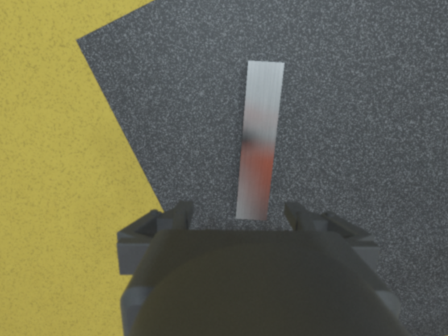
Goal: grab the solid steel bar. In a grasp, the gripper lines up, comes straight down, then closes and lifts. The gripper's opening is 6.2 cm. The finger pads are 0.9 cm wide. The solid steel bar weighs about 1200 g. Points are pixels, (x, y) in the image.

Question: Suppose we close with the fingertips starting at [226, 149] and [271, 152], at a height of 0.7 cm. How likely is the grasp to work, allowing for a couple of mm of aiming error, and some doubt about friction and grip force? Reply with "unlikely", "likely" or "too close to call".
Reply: too close to call
